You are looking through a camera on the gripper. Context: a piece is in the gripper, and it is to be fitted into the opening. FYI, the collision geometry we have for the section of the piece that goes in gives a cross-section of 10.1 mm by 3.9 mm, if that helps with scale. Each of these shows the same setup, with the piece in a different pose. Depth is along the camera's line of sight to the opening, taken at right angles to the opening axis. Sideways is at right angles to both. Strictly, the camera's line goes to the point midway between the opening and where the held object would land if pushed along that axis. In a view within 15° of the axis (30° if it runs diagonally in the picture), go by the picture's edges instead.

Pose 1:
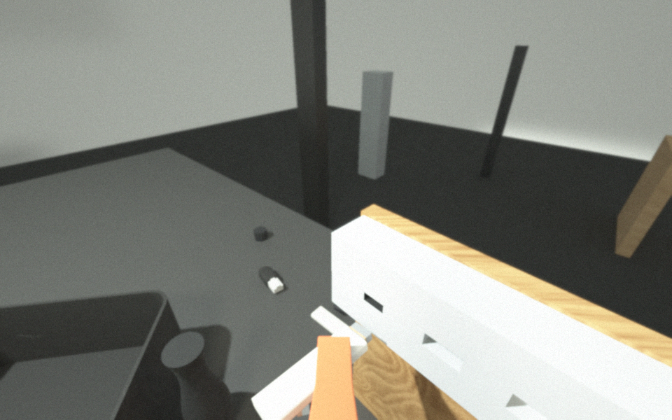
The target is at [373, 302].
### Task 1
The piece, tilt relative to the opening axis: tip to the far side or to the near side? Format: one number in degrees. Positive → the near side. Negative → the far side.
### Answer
0.9
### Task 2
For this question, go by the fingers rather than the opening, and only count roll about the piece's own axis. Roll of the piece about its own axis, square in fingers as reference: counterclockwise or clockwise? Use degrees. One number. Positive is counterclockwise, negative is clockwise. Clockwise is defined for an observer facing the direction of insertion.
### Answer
11.0
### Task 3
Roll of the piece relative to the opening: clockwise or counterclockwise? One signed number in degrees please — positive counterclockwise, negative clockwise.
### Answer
11.0
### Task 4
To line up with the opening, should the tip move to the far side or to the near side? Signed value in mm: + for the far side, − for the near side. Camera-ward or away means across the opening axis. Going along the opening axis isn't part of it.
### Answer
-11.9
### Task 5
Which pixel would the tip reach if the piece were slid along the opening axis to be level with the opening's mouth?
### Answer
[372, 322]
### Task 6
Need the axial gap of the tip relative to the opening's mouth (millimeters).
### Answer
5.9 mm

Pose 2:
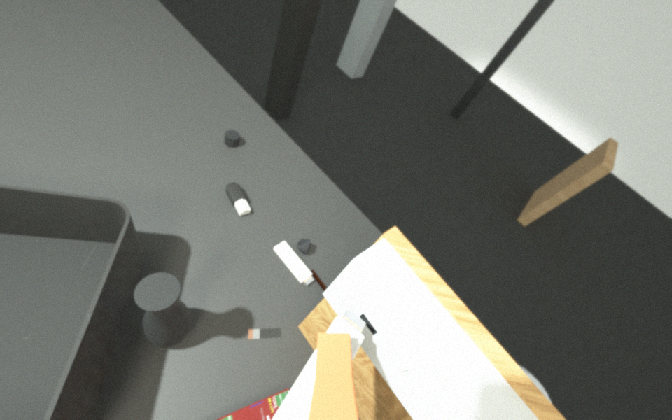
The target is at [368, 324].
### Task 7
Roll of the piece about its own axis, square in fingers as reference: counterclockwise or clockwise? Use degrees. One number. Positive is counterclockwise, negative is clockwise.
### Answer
-30.3
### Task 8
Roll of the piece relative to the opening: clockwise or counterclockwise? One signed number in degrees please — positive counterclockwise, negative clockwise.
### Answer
-1.9
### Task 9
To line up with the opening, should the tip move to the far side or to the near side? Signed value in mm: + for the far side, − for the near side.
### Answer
8.8
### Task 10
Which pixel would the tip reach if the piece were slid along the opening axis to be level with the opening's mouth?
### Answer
[366, 307]
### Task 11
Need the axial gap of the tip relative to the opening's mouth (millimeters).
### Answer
8.1 mm

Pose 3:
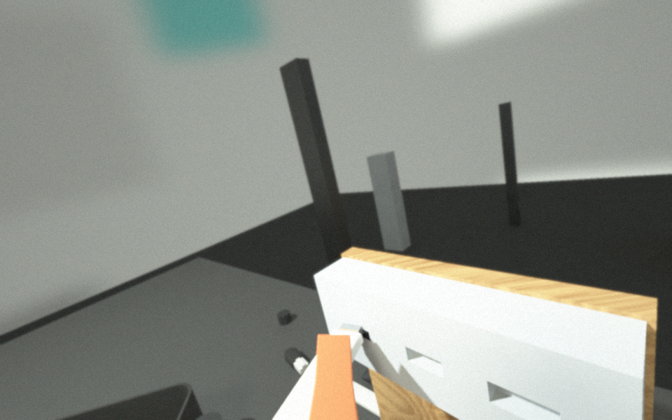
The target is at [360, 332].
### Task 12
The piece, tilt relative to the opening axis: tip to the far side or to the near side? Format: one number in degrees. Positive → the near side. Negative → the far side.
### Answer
-13.3
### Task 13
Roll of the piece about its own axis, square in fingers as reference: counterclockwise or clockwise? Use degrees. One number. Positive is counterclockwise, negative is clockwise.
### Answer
18.5
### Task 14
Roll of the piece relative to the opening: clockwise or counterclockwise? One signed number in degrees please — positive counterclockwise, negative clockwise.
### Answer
-0.7
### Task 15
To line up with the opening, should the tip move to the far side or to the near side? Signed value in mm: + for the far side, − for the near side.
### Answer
-0.2
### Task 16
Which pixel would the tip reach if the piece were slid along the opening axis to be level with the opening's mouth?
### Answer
[355, 325]
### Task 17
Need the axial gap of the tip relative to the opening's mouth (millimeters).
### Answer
1.7 mm

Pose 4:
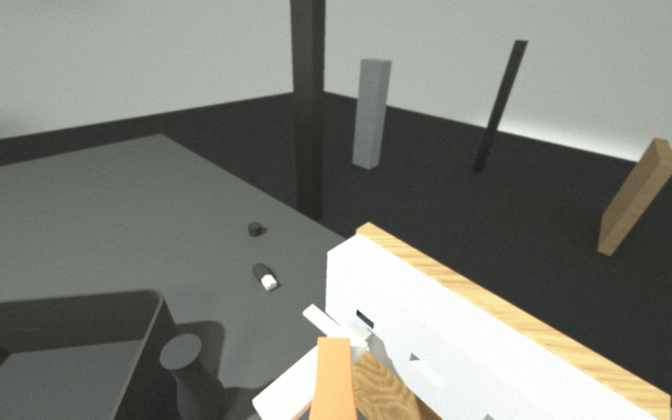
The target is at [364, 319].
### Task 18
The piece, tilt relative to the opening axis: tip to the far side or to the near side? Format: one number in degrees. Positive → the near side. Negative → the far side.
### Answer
0.0
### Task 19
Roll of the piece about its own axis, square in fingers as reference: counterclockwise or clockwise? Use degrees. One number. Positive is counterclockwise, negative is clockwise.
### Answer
-2.4
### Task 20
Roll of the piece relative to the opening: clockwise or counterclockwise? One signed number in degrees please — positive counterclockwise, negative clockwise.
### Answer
1.1
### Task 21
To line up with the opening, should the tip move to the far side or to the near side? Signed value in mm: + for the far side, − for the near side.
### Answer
2.2
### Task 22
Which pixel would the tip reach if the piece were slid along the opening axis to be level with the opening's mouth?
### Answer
[370, 322]
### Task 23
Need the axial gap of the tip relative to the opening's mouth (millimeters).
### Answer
5.2 mm

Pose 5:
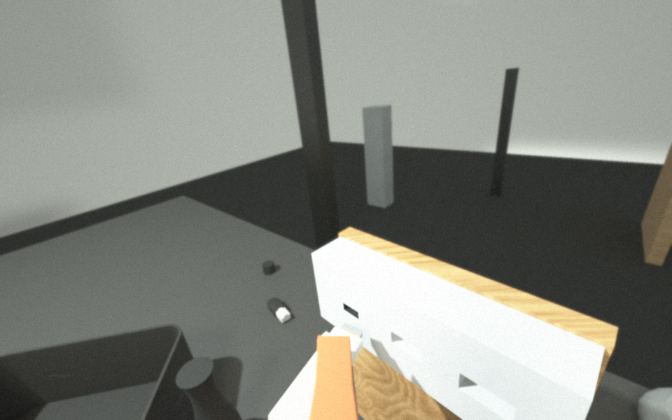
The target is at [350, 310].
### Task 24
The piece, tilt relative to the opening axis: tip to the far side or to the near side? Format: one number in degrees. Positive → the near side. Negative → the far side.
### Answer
-17.4
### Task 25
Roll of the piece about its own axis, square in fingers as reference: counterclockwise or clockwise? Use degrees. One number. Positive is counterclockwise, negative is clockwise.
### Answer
-1.7
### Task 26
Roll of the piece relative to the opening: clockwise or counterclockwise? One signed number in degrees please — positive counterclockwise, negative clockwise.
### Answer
-8.6
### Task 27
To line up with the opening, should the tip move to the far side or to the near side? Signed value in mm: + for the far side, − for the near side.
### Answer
6.5
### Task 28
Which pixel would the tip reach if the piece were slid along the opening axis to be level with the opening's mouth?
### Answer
[365, 319]
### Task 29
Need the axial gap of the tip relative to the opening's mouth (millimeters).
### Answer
8.6 mm

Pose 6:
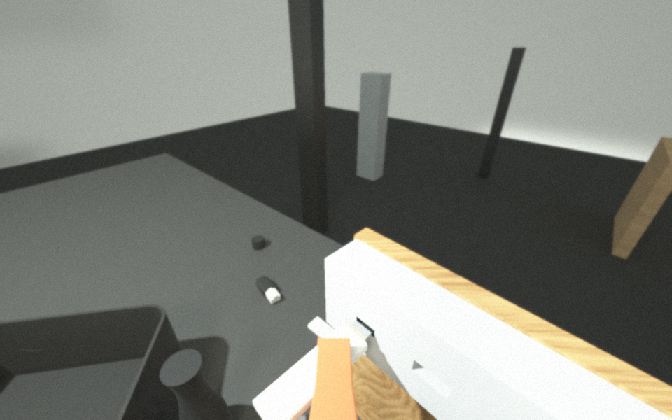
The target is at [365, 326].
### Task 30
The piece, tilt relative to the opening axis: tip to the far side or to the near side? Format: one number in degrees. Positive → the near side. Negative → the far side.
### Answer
0.0
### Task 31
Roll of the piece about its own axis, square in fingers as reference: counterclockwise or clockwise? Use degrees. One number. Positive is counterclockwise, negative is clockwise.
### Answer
0.0
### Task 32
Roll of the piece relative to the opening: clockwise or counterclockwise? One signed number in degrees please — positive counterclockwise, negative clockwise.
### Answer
0.0
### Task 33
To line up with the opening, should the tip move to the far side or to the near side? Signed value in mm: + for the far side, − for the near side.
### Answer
0.0
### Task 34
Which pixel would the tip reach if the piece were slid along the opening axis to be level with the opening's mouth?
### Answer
[365, 326]
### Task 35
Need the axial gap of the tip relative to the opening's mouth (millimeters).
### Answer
1.5 mm

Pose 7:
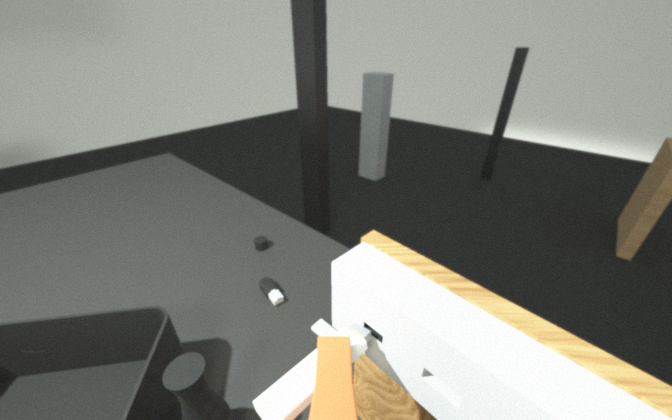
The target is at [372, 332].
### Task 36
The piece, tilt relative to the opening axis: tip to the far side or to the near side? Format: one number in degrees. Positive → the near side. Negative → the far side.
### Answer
0.3
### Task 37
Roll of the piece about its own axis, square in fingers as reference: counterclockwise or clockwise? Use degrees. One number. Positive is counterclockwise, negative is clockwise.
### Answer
15.5
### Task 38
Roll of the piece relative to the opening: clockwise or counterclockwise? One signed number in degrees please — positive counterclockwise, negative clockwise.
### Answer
15.5
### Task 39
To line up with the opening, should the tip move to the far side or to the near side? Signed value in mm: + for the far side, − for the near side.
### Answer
-2.7
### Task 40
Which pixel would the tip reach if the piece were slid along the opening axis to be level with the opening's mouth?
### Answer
[365, 327]
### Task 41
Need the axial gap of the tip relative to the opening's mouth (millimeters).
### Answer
1.5 mm

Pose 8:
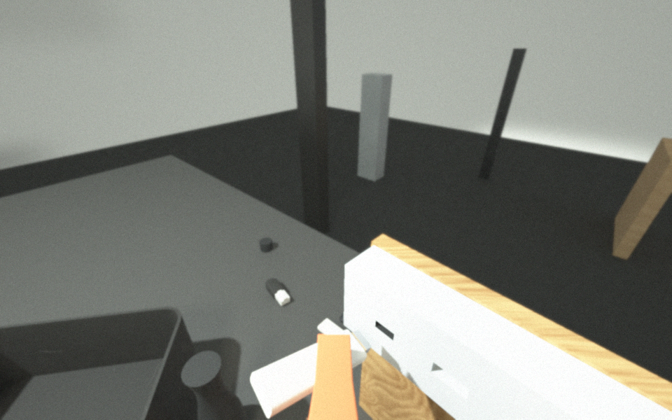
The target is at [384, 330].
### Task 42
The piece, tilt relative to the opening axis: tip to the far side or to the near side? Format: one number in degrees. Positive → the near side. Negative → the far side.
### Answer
-14.6
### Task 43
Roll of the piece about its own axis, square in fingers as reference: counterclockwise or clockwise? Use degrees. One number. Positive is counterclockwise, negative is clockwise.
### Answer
-8.9
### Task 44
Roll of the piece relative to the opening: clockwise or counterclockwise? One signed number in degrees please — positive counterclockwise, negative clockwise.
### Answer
-9.7
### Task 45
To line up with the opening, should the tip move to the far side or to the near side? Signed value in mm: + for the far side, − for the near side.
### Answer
-1.0
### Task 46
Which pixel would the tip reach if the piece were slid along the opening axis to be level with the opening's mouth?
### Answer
[379, 325]
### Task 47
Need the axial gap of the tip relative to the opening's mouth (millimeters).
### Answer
11.9 mm
